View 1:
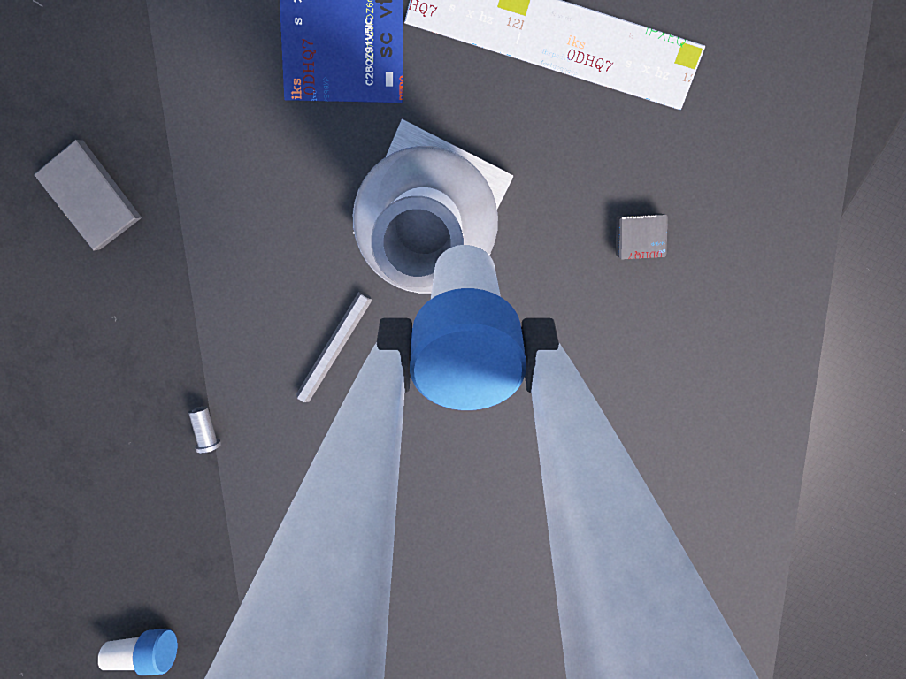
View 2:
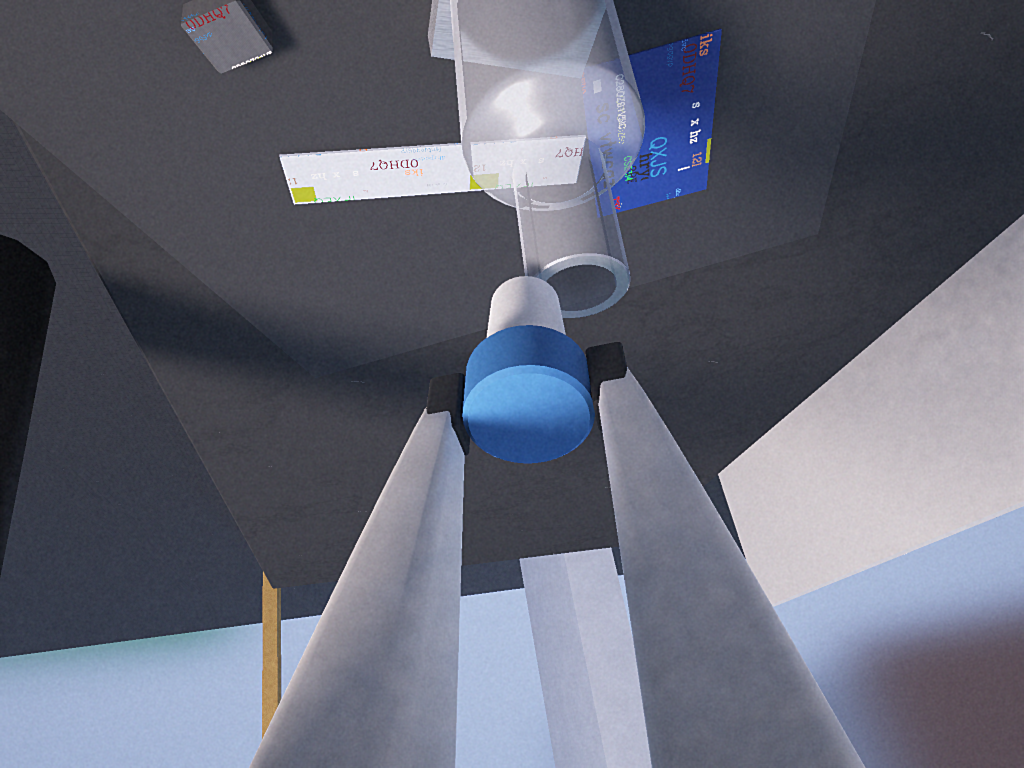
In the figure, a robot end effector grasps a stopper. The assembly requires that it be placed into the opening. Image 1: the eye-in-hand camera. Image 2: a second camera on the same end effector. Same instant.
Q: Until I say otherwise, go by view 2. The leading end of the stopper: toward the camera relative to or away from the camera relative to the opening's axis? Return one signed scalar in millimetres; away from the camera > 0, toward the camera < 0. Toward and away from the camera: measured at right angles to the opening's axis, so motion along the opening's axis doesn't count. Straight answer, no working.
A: -5.1

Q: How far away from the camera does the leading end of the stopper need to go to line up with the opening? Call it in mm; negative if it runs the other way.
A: 5.1

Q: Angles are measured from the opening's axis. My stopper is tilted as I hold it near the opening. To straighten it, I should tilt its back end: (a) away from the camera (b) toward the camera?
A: a

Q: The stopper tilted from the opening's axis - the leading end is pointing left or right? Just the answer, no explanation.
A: Right
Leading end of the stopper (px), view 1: (464, 270)
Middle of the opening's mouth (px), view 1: (417, 243)
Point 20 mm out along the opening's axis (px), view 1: (412, 256)
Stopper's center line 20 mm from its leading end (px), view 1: (466, 319)
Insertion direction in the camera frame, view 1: [0.00, -0.31, 0.95]
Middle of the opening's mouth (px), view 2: (579, 289)
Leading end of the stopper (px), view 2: (525, 305)
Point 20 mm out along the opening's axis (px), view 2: (592, 362)
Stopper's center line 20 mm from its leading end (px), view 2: (526, 360)
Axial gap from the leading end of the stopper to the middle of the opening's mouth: 5.9 mm
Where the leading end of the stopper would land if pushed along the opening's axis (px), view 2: (522, 284)
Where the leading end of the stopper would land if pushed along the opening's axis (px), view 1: (464, 266)
